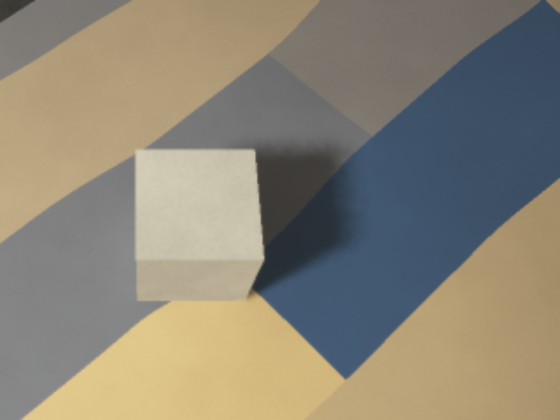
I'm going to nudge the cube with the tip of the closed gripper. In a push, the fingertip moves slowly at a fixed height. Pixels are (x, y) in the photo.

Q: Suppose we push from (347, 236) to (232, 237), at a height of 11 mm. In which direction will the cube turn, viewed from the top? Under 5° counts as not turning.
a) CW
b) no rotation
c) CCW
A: b
